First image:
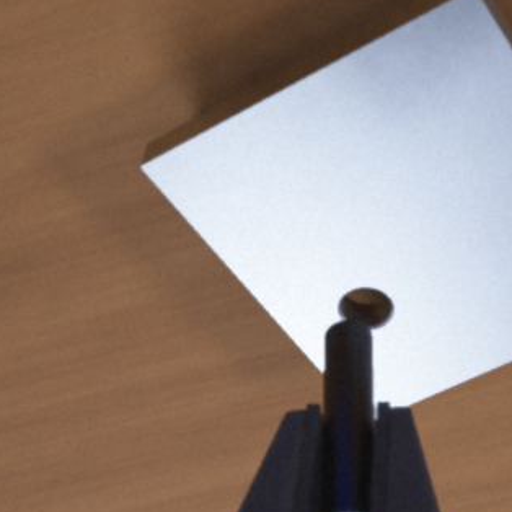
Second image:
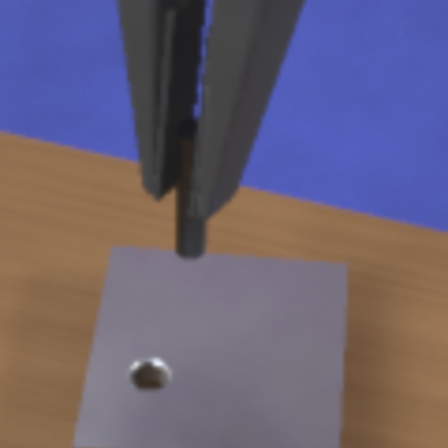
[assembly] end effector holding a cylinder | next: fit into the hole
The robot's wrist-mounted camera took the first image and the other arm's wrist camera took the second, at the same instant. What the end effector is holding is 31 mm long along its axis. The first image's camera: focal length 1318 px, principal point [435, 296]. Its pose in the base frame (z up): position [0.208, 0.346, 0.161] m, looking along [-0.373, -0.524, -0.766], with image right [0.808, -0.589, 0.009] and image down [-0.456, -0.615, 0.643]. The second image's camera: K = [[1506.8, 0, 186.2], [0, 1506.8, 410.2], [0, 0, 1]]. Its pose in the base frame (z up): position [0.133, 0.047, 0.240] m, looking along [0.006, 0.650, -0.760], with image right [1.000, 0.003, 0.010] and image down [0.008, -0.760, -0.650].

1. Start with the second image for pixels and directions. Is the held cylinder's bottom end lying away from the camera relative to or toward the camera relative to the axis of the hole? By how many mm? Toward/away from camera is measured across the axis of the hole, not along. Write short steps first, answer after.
The second image: tip at [190, 248], hole at [149, 375]
The first image: tip at [348, 337], hole at [366, 309]
Let g be the gap along the axis, d the offset away from the second image's camera, and s the offset to the right in the second image
s ≈ 8.2 mm
In the second image it looks 24.7 mm out along the axis: 0.67 g + 0.74 d - 0.01 s = 24.7
In the first image it looks 3.7 mm out along the axis: 0.65 g - 0.58 d - 0.49 s = 3.7
Solving: g = 23.1 mm, d = 12.6 mm
Answer: away, 12.6 mm
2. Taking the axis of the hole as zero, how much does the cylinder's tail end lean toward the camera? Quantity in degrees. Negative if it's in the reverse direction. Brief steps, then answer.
Tip at [190, 248]
30 mm back along its center line: [194, 131]
If it were straight, that would be at [192, 126]
The difference has a component of 5.4 px toward the camera
At about 3.55 px/mm, that's 5.4 / 3.55 = 1.5 mm
Its tail end leans asin(1.5 / 30) = 3° that way, so its tip points away from the camera
Answer: 3
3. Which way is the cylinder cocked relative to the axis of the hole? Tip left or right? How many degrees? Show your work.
Tip at [190, 248]
30 mm back along its center line: [194, 131]
If it were straight, that would be at [192, 126]
The difference has a component of 2.3 px right
At about 5.56 px/mm, that's 2.3 / 5.56 = 0.4 mm
Its tail end leans asin(0.4 / 30) = 1° that way, so its tip points left
Answer: left, 1 degree
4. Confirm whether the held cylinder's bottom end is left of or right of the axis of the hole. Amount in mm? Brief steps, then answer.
Tip at [190, 248], hole at [149, 375]
Gap along the axis ≈ 23.0 mm
Pushed straight in, it lands at [189, 329]
Its miss has a component of 39.9 px right
Scale that way ≈ 4.9 px/mm
Offset = 39.9 / 4.9 = 8.1 mm
Answer: right, 8.1 mm
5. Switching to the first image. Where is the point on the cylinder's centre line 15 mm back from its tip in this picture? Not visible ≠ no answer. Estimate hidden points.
[348, 425]
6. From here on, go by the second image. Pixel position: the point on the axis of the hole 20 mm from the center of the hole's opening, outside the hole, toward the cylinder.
[148, 305]
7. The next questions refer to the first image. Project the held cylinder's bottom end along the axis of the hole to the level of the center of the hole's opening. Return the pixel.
[355, 227]
